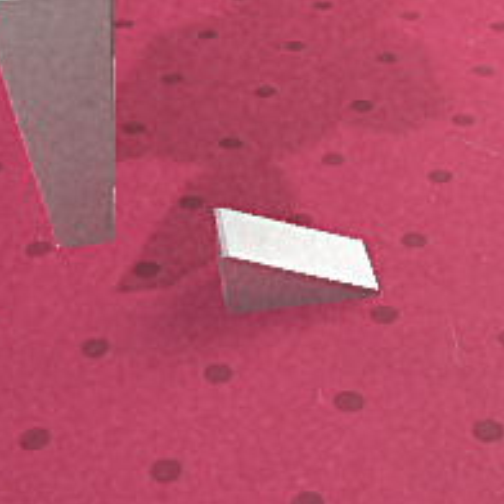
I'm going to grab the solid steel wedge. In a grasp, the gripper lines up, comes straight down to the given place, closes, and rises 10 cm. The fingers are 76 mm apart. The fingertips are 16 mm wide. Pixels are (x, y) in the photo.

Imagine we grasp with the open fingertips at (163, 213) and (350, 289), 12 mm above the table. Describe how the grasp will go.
It slips out of the fingers as they lift.
